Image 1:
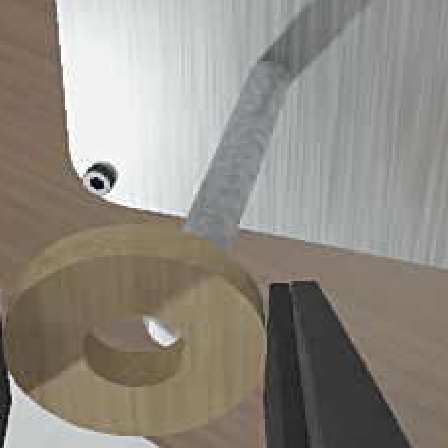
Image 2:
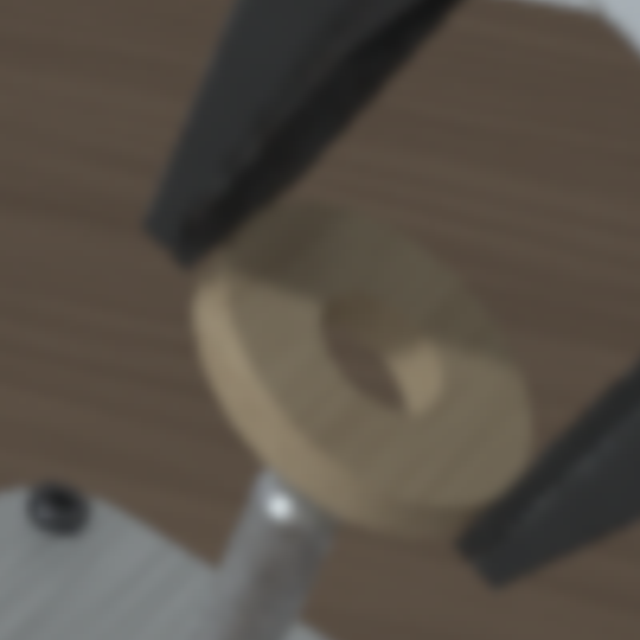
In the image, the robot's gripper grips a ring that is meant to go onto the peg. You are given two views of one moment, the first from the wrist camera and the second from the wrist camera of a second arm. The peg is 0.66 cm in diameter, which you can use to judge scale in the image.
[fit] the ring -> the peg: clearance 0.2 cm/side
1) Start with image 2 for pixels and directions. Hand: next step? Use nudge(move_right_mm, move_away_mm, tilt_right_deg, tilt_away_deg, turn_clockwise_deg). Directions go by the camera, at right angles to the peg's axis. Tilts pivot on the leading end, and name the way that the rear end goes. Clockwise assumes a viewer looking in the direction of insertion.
nudge(0.2, -7.0, -16, 4, 0)
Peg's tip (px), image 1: (168, 332)
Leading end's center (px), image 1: (137, 317)
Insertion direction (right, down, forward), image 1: [0.29, -0.45, 0.84]
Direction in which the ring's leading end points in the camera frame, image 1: [0.00, -0.48, 0.88]
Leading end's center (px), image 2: (348, 385)
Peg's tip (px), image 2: (305, 488)
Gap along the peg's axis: 4.8 mm
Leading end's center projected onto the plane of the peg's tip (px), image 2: (326, 435)
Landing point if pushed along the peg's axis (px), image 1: (152, 284)
